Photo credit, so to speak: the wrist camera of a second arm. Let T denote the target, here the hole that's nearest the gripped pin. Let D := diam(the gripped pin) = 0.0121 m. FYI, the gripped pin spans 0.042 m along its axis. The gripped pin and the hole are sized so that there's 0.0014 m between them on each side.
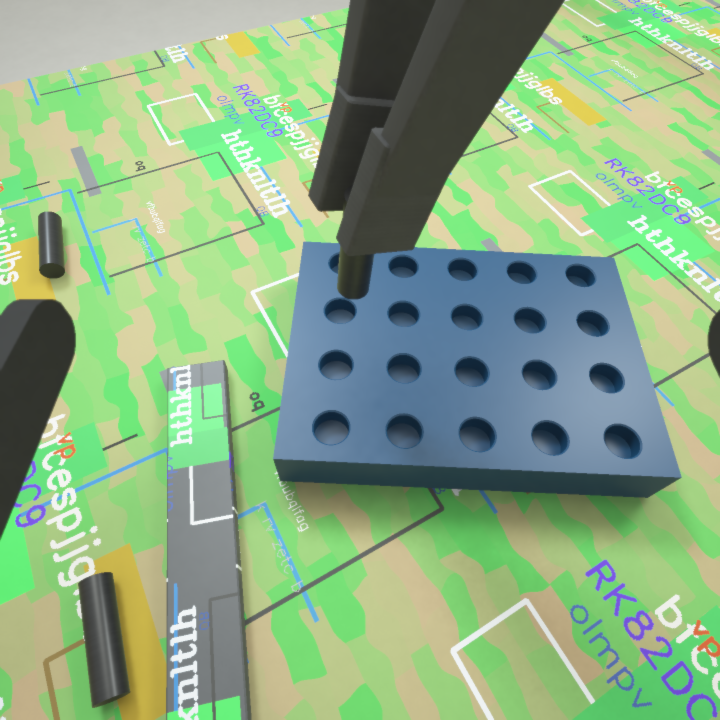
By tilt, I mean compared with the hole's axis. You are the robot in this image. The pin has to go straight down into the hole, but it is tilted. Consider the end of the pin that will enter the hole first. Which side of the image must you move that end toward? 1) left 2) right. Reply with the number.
2
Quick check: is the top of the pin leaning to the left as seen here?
No.
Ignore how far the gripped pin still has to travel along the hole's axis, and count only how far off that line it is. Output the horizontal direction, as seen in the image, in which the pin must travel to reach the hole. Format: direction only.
left
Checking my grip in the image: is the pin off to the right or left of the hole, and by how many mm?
Right, 7.0 mm
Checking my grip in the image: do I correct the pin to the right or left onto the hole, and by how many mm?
Left, 7.0 mm
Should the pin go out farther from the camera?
No
